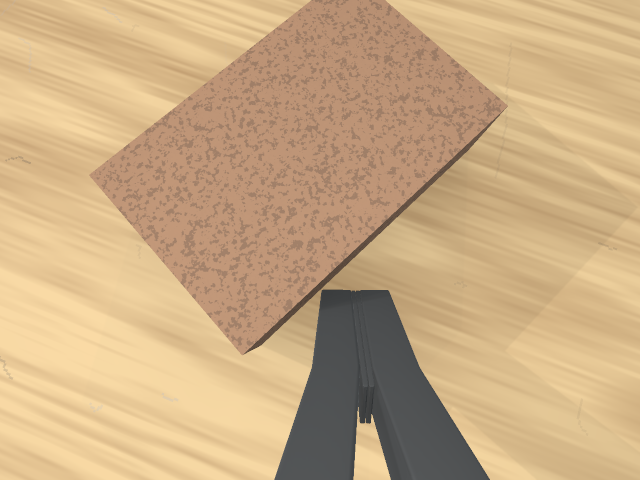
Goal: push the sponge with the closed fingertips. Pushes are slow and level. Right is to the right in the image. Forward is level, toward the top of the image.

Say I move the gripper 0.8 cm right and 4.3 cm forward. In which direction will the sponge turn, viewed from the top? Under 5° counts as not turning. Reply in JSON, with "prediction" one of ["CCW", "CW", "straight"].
{"prediction": "CCW"}

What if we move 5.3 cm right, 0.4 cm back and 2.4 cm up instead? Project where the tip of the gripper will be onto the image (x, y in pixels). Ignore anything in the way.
(585, 322)

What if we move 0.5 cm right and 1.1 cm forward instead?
(371, 269)
